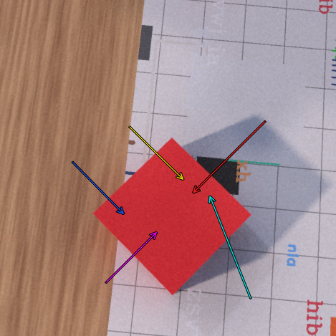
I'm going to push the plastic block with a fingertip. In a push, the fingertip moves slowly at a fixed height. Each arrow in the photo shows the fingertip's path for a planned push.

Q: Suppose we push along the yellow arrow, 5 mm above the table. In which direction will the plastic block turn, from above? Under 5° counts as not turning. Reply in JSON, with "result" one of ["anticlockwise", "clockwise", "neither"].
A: {"result": "clockwise"}
